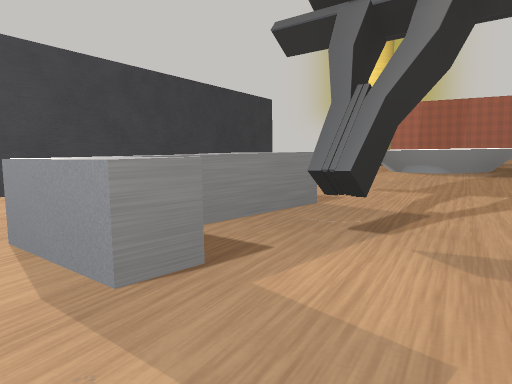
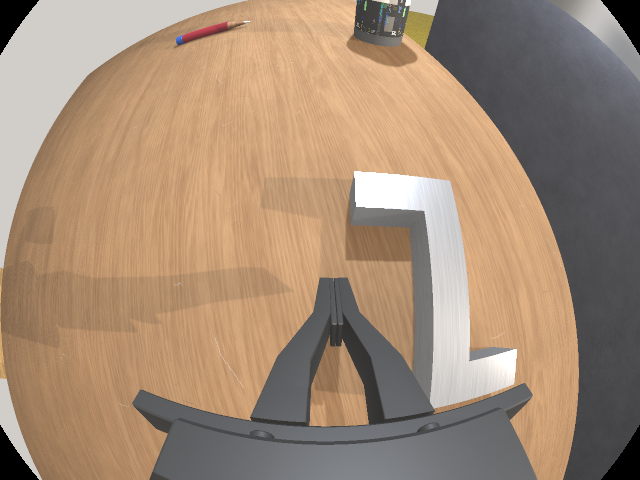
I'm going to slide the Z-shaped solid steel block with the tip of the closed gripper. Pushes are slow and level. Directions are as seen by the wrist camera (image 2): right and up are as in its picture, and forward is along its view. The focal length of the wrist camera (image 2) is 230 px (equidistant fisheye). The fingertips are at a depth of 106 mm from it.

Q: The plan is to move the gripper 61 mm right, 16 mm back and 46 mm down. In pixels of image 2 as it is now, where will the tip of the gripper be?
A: (450, 375)

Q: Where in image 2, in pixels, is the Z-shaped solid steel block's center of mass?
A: (439, 288)

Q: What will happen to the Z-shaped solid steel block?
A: It slides, and turns counterclockwise by about 15° (seen from above).
